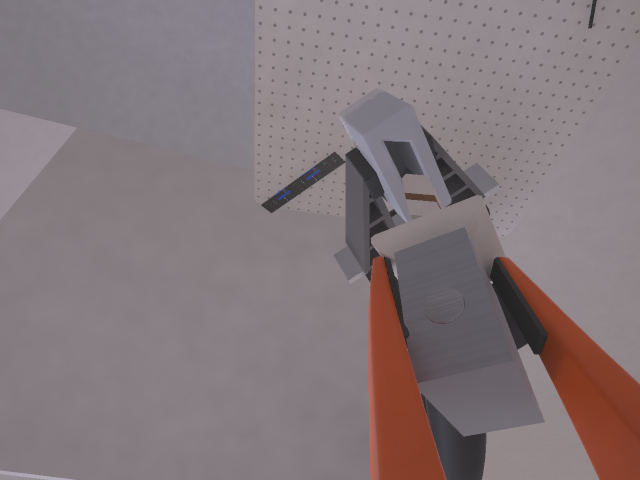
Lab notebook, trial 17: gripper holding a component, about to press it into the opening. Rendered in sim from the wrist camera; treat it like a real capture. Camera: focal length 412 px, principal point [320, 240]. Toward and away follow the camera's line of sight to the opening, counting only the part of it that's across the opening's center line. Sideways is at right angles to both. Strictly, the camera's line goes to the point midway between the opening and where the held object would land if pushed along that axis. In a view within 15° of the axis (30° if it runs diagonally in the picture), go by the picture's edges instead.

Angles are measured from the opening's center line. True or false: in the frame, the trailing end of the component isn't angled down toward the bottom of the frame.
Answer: False
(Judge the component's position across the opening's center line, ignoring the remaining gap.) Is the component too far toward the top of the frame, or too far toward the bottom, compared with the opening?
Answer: Too far toward the bottom
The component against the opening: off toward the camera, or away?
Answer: away
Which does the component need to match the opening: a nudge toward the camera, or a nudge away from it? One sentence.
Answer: It needs a nudge toward the camera.
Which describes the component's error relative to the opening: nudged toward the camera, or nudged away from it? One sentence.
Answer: It's nudged away from the camera.
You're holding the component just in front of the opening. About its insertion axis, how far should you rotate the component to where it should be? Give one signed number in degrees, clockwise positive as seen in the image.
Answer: +3°
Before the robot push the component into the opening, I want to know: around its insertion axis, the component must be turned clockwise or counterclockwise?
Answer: Clockwise
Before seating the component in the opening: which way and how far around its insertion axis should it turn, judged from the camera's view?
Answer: clockwise 3°
